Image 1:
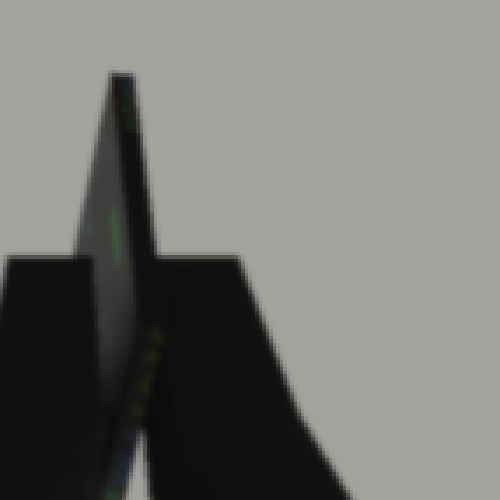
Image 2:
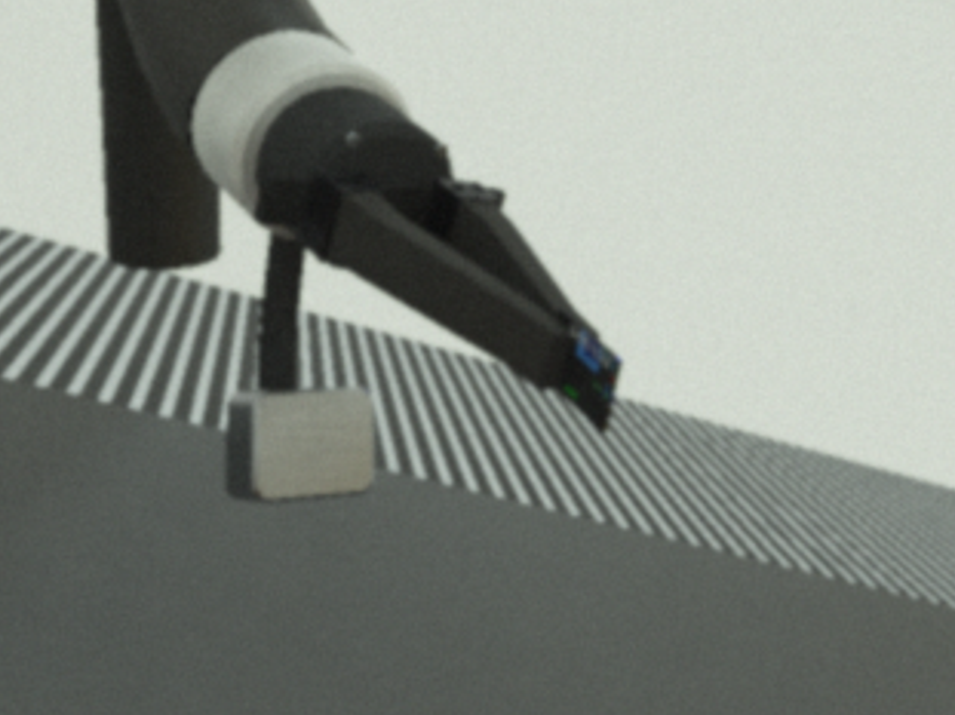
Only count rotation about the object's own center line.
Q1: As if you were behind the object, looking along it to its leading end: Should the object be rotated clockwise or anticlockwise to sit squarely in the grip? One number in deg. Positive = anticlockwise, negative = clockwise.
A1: 8
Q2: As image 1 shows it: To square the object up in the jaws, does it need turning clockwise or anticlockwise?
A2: anticlockwise
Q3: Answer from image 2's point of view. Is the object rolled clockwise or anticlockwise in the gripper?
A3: anticlockwise
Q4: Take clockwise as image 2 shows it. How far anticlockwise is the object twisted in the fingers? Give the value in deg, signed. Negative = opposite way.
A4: 8
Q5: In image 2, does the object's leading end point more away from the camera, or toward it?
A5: toward
